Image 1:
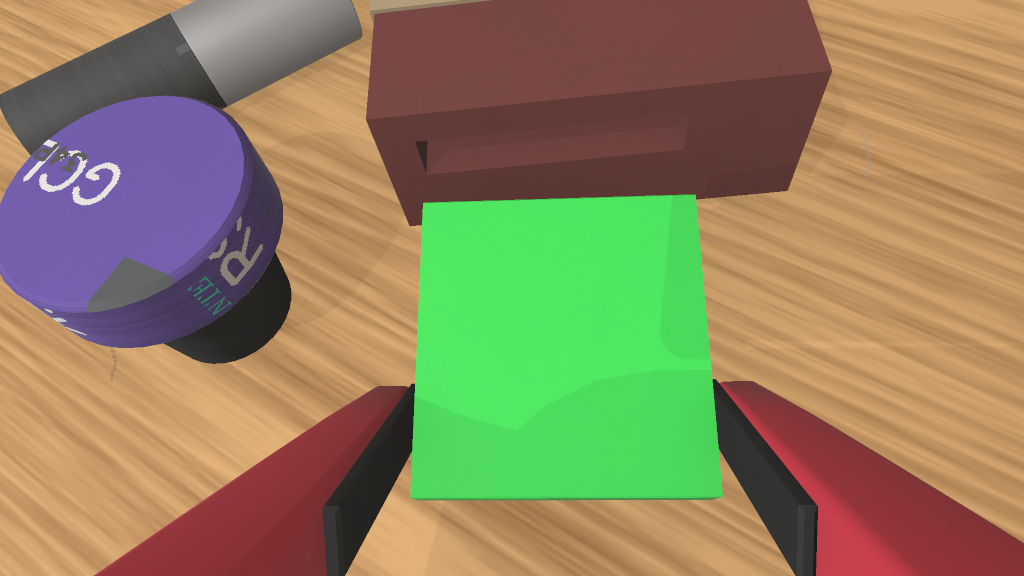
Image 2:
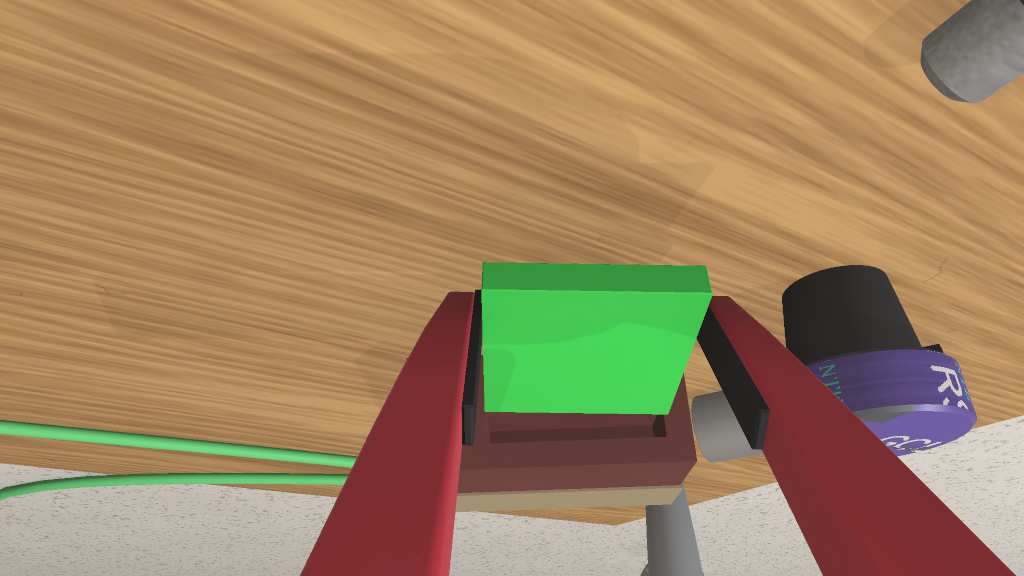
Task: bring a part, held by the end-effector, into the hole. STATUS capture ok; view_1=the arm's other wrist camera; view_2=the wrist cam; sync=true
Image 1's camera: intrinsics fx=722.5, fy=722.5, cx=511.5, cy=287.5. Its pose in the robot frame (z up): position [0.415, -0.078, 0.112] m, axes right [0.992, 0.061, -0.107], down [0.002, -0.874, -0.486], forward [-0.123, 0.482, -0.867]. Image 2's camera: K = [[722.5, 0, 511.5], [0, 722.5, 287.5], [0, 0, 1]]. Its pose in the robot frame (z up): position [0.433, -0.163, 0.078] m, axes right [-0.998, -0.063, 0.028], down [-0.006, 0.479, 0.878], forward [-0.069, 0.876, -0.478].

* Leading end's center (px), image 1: (557, 207)
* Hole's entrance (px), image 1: (551, 145)
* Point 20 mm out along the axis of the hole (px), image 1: (561, 256)
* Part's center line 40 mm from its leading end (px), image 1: (564, 487)
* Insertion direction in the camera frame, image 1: [-0.04, -0.87, 0.49]
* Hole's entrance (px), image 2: (574, 423)
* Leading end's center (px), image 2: (575, 400)
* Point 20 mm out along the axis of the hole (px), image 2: (578, 392)
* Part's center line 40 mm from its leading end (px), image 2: (595, 282)
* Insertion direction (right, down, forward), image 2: [0.04, 0.48, 0.88]
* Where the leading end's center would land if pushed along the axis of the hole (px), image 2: (573, 415)
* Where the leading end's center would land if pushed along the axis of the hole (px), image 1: (553, 152)
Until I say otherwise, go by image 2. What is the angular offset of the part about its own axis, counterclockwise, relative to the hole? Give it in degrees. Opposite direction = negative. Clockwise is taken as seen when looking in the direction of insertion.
-2
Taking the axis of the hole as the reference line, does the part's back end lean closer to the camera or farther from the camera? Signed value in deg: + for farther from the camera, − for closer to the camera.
11
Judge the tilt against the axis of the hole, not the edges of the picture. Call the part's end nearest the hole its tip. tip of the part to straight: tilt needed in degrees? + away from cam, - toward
+11°
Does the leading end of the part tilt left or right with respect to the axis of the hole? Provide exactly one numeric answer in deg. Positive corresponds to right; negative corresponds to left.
-1
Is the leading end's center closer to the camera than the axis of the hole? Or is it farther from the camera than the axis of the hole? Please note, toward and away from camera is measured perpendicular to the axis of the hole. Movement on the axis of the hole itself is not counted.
Farther
